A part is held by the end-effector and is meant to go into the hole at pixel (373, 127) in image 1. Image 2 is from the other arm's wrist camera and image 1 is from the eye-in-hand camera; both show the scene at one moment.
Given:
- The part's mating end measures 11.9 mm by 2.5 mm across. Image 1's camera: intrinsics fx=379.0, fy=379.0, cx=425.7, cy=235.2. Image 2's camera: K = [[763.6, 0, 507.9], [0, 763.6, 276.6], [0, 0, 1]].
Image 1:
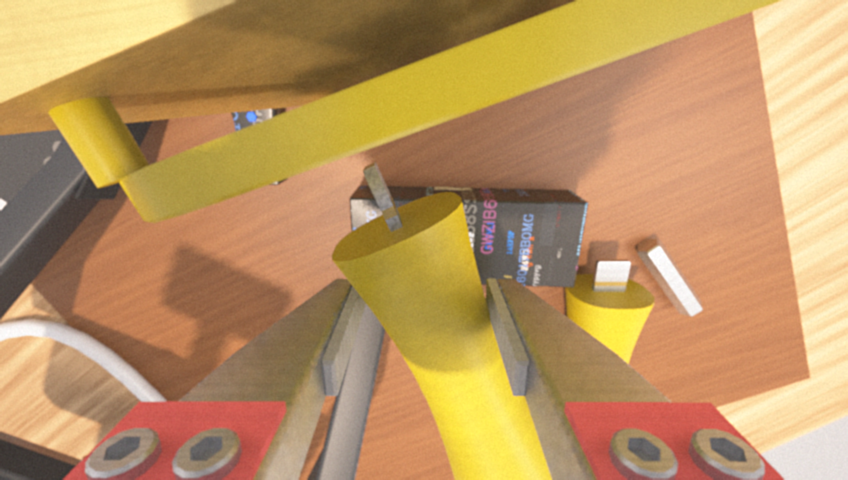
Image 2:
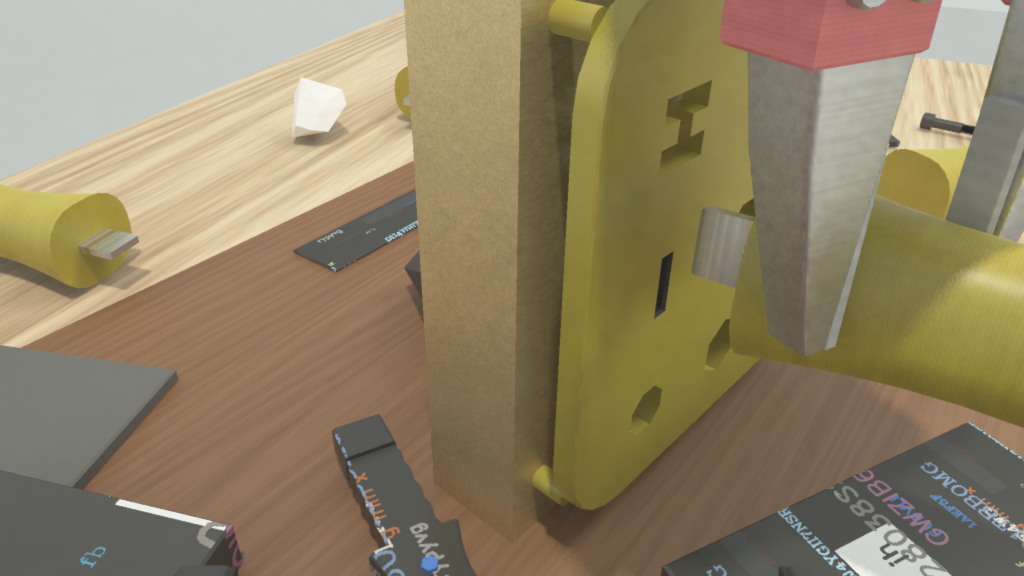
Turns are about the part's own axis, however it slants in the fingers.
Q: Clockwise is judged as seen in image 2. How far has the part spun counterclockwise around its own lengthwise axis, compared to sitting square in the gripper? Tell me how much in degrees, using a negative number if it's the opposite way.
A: -7

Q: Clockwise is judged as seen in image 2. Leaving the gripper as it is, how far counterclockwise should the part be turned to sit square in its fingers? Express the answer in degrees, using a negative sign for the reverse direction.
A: +7

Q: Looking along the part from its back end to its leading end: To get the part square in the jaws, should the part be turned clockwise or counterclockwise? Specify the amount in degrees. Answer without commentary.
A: 7 degrees counterclockwise

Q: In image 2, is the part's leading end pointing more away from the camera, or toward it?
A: Away
